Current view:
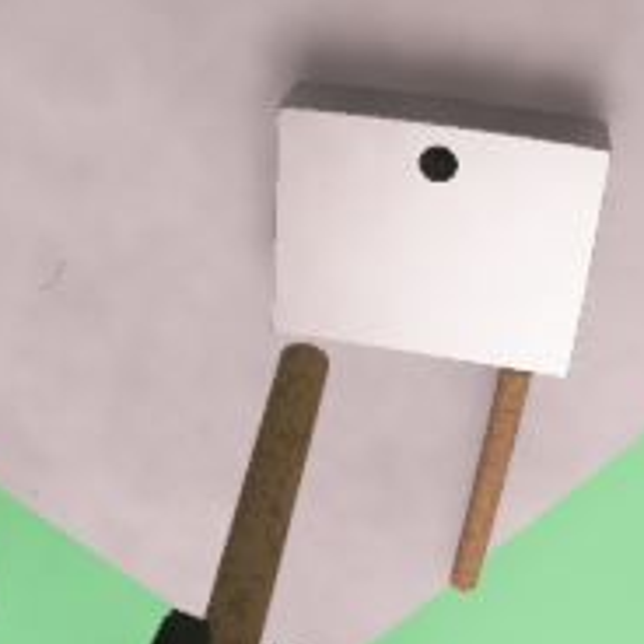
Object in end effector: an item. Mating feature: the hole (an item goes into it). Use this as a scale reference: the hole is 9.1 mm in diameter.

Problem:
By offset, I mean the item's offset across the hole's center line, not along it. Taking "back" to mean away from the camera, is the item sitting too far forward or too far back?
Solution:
too far back
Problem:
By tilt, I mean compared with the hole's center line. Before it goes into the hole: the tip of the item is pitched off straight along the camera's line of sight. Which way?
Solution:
Toward the lens
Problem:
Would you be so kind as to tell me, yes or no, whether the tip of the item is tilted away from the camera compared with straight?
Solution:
No
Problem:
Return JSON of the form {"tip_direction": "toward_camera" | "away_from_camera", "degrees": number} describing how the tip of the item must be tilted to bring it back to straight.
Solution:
{"tip_direction": "away_from_camera", "degrees": 13}
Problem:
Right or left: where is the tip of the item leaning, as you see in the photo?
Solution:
left
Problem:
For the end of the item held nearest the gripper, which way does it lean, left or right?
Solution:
right
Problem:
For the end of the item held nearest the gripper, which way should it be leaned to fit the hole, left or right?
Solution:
left
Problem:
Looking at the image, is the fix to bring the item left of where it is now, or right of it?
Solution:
The fix is to bring it right.
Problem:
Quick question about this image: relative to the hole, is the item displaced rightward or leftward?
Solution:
It's displaced leftward.
